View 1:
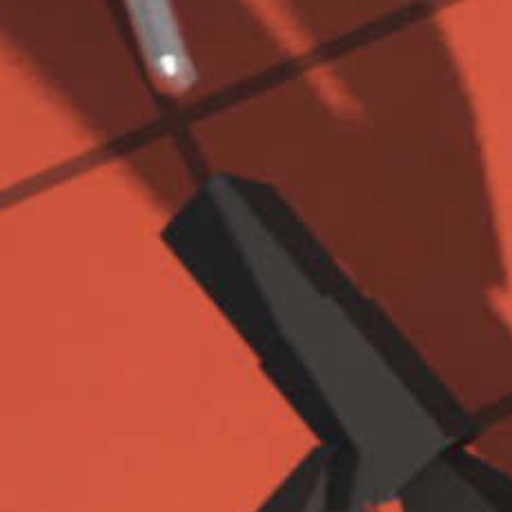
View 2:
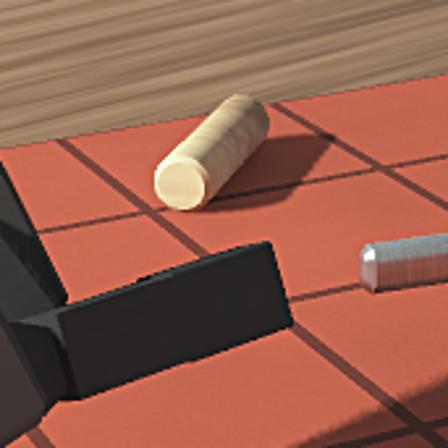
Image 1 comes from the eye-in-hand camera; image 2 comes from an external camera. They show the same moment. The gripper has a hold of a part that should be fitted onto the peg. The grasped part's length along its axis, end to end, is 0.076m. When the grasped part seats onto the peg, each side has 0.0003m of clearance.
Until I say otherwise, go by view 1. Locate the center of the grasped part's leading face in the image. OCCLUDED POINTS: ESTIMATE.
(215, 208)
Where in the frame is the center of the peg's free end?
(176, 84)
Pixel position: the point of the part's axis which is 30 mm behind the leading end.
(397, 429)
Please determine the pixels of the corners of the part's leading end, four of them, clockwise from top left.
(216, 168), (272, 183), (214, 243), (154, 234)
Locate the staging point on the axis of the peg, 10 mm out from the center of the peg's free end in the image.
(204, 170)
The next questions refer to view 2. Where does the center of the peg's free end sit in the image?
(362, 270)
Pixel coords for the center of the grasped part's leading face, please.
(264, 286)
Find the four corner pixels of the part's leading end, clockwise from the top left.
(233, 247), (272, 239), (296, 326), (257, 331)
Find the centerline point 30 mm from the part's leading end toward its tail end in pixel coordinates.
(83, 348)
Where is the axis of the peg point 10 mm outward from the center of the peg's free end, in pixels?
(294, 280)
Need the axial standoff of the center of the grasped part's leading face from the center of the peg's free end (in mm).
14.2 mm
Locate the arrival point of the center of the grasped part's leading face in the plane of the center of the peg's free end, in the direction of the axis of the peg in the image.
(361, 271)
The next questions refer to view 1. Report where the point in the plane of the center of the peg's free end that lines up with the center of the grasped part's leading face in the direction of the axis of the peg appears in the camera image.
(175, 86)
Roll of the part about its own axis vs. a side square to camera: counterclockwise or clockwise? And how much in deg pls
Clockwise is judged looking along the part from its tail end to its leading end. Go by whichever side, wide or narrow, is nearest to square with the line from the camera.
Counterclockwise, 18°
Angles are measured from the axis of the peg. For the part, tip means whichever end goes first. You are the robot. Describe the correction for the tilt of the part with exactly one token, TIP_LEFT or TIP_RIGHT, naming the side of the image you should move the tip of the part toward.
TIP_RIGHT
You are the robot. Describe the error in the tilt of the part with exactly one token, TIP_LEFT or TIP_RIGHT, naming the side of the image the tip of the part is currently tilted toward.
TIP_LEFT
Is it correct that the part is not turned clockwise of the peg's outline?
Yes
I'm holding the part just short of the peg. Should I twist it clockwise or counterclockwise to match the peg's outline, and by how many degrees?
Clockwise, 23 degrees.
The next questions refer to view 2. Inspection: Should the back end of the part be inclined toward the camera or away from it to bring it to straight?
The back end should be inclined 18° away from the camera.
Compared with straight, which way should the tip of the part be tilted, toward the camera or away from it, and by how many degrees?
Toward the camera, 18°
